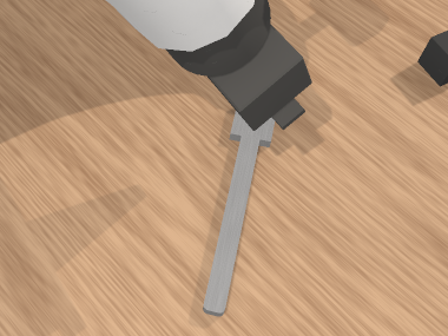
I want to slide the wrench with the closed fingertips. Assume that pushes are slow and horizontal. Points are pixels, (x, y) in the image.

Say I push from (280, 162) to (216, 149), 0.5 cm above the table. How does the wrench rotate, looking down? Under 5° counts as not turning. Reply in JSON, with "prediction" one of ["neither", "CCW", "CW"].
{"prediction": "CCW"}
